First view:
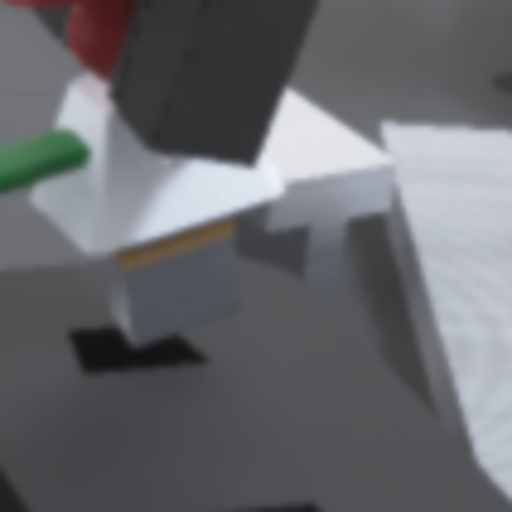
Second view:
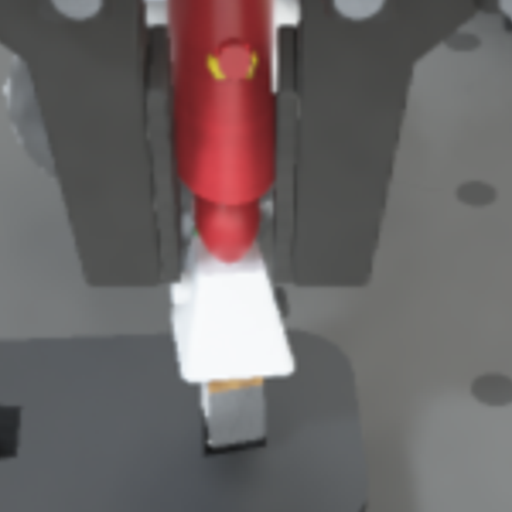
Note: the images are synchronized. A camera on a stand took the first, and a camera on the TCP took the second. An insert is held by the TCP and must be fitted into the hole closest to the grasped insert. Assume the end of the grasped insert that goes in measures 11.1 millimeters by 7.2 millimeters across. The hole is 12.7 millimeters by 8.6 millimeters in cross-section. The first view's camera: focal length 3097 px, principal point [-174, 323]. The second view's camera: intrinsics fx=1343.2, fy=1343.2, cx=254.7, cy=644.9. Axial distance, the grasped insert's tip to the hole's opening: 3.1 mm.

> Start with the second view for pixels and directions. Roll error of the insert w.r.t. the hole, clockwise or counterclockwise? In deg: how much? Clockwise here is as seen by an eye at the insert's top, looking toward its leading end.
counterclockwise, 5 degrees
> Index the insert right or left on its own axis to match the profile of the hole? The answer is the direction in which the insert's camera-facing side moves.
left
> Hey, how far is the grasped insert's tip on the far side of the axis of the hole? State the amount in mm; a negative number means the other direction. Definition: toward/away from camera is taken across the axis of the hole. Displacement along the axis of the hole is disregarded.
-3
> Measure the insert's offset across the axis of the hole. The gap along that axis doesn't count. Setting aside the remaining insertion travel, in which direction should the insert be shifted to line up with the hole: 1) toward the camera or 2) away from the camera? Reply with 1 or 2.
2
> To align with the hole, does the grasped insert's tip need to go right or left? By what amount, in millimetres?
0 mm
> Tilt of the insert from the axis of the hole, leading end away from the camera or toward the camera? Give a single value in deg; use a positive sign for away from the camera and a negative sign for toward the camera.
-12
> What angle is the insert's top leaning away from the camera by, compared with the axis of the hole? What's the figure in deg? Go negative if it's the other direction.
+12
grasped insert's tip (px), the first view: [169, 314]
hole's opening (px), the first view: [131, 347]
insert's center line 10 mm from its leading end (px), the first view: [159, 220]
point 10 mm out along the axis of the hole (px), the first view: [142, 249]
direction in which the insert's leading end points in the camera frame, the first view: [0.15, 0.85, 0.50]
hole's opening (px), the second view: [233, 422]
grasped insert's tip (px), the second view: [233, 423]
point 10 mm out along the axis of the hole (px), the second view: [231, 367]
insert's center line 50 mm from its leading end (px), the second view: [220, 33]
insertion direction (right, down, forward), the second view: [0.01, 0.60, 0.80]
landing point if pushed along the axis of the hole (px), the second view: [234, 440]
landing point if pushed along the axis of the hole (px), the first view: [166, 343]
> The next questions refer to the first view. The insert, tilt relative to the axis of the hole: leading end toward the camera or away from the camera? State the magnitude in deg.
away, 5 degrees
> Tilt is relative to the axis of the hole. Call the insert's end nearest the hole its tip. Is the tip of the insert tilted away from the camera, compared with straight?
Yes
